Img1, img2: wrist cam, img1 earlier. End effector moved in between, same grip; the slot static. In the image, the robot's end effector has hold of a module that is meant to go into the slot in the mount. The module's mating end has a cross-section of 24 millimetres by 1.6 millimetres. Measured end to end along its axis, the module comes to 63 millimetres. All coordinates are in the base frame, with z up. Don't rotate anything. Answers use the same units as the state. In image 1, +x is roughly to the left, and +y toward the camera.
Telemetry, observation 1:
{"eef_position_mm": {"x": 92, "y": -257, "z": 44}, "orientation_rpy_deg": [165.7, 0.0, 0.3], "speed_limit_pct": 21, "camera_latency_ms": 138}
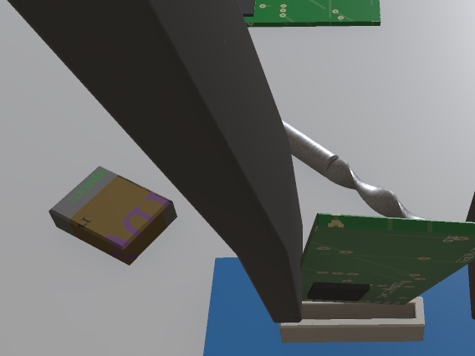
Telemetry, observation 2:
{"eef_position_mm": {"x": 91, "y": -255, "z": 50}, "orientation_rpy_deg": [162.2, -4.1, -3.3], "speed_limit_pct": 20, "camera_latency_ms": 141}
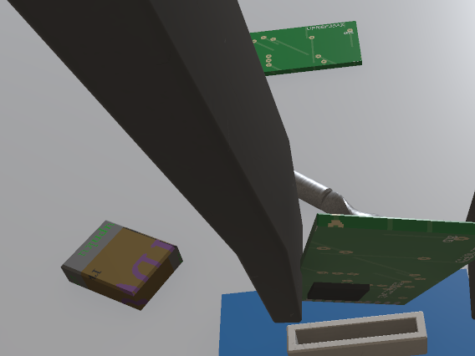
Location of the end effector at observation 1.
{"x": 92, "y": -257, "z": 44}
